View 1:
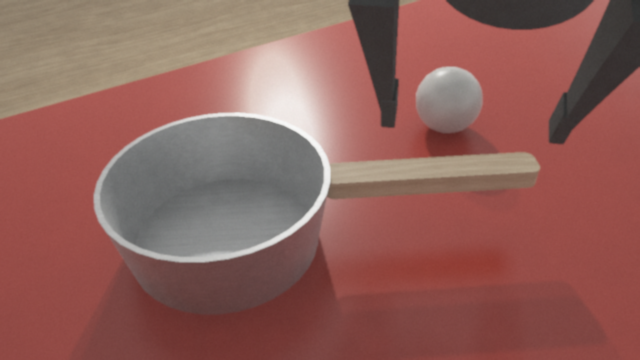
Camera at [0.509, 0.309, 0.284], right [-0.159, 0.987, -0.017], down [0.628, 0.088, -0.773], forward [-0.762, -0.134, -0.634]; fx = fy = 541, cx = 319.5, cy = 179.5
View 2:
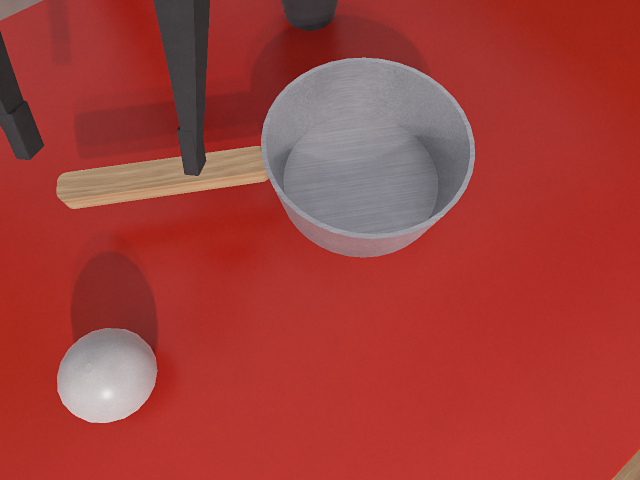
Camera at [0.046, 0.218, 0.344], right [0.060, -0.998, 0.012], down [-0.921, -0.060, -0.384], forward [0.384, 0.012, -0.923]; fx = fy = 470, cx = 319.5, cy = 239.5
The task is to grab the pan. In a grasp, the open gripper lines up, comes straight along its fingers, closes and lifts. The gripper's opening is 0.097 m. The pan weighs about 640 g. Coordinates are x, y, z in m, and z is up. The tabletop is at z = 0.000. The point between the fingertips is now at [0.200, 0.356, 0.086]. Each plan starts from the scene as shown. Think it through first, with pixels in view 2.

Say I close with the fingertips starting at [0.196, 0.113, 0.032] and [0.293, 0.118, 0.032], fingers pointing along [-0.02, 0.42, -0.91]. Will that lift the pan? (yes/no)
Open fingertips: [469, 223] and [456, 114]
Their height above the table: 0.032 m
Way in: clear.
The fingers overlap it by 0.014 m from their tips.
They meet a corner or a slope.
That's too steep for friction to hold.
Answer: no

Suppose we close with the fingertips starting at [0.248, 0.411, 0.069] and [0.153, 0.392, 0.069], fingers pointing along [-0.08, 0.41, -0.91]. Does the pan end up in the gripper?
Open fingertips: [61, 109] and [49, 234]
Their height above the table: 0.069 m
Way in: clear.
Between the pads: nothing. They close 0.012 m short of it.
Answer: No
